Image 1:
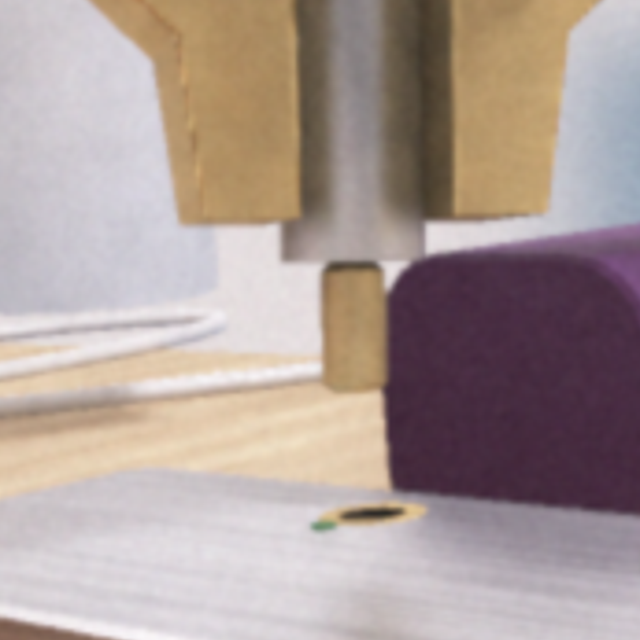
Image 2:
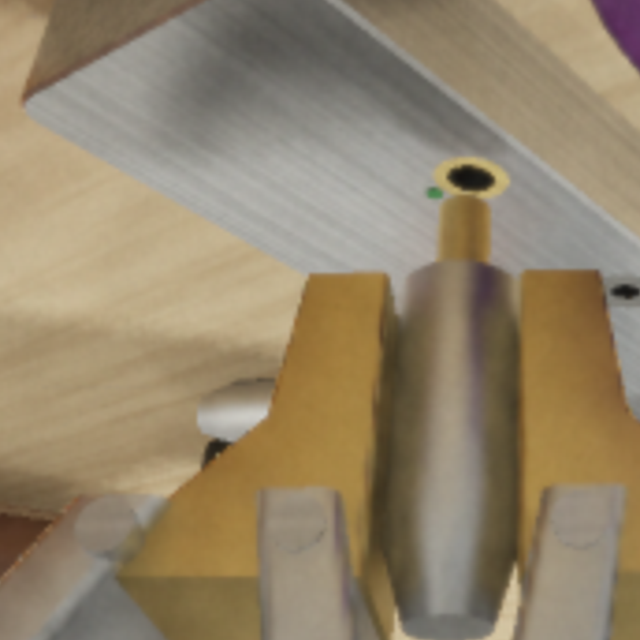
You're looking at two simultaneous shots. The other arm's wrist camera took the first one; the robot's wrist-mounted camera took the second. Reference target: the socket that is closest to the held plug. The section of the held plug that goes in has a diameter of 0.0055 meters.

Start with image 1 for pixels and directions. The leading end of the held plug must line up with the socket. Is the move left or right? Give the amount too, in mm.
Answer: Right, 1 mm

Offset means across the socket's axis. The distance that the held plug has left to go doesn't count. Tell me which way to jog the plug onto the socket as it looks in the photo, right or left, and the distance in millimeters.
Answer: Right, 1 millimeter

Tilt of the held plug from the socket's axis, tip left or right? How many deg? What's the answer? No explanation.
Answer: Left, 3°

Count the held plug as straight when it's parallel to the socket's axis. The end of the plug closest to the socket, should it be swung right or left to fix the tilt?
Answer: It should be swung right.

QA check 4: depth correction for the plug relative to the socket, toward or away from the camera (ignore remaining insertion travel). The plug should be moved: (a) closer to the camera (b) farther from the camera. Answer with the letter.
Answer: a

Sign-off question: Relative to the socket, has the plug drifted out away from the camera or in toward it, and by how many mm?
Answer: Out away from the camera, 9 mm

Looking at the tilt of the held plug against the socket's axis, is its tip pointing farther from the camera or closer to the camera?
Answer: Closer
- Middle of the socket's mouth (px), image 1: (372, 514)
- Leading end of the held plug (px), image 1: (354, 391)
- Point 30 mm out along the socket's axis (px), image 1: (344, 142)
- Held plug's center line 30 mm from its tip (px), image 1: (347, 33)
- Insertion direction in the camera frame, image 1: [0.08, 0.99, 0.14]
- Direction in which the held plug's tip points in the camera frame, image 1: [0.02, 1.00, 0.05]
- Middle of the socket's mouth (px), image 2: (471, 178)
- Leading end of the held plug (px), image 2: (465, 204)
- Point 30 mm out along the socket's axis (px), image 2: (443, 424)
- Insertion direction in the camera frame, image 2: [0.06, -0.85, 0.53]
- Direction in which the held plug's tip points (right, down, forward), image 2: [-0.01, -0.81, 0.59]
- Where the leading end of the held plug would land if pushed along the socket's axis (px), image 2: (473, 135)
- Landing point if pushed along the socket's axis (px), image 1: (362, 494)
